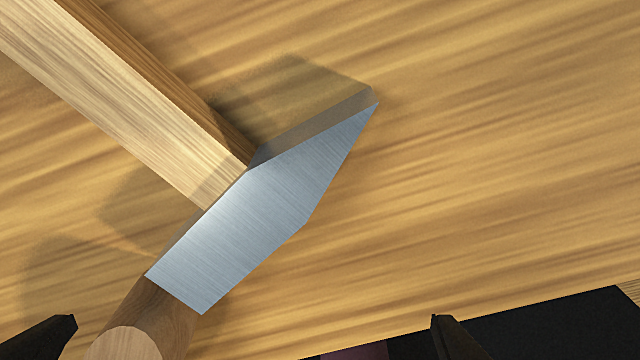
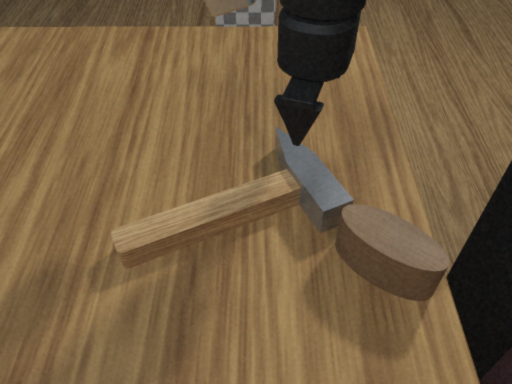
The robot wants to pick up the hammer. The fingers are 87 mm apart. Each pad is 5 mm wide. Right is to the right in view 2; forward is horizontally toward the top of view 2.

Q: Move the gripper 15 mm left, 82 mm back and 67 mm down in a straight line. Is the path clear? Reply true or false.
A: false
